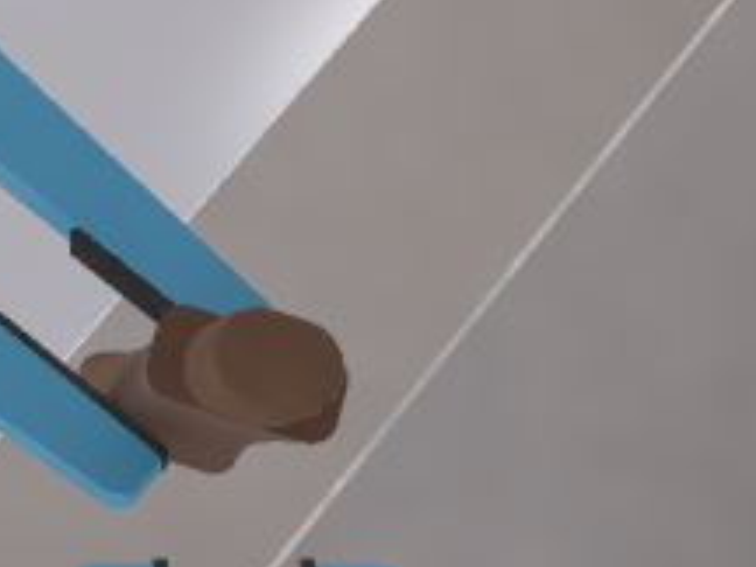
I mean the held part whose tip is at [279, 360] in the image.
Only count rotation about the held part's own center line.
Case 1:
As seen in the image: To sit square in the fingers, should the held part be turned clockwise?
yes

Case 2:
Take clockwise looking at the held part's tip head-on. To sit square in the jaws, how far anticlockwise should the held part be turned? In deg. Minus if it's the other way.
-26

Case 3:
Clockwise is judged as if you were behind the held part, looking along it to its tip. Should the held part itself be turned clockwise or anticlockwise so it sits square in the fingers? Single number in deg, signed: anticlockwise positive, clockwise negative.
26

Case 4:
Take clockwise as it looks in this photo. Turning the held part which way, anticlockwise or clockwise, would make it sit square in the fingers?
clockwise
